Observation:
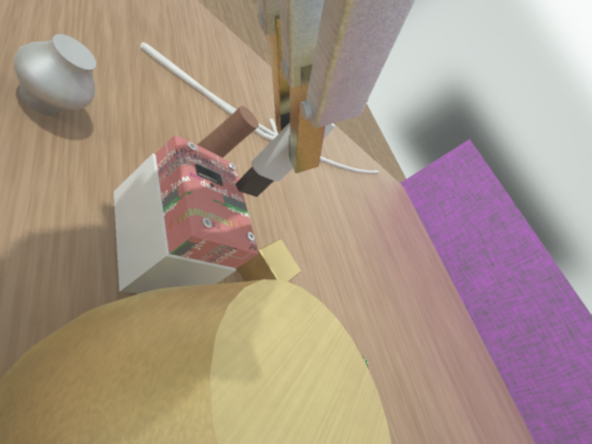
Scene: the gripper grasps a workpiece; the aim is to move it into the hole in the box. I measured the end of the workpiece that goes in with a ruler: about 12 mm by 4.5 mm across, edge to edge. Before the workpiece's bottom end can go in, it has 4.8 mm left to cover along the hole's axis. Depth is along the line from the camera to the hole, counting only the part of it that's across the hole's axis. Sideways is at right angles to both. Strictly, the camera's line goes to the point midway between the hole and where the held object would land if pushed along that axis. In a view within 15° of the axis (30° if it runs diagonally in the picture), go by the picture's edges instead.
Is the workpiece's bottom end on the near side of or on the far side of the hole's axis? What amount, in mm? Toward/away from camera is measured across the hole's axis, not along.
Far side, 6.9 mm
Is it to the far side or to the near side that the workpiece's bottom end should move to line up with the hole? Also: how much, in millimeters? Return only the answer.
Near side, 6.9 mm
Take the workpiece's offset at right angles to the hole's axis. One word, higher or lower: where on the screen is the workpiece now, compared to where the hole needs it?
lower
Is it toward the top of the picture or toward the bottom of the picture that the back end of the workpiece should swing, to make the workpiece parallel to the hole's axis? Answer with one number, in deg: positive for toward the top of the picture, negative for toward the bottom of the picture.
-6
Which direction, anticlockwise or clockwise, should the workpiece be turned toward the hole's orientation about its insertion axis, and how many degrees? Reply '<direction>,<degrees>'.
clockwise,7
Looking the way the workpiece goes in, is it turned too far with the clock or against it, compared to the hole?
Against it
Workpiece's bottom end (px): (246, 190)
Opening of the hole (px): (209, 175)
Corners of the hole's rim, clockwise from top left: (196, 164), (219, 175), (221, 184), (198, 174)
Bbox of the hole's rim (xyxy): [196, 164, 221, 184]
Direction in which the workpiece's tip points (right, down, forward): [-0.70, 0.61, 0.36]
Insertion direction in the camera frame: [-0.75, 0.50, 0.42]
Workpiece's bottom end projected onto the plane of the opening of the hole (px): (238, 196)
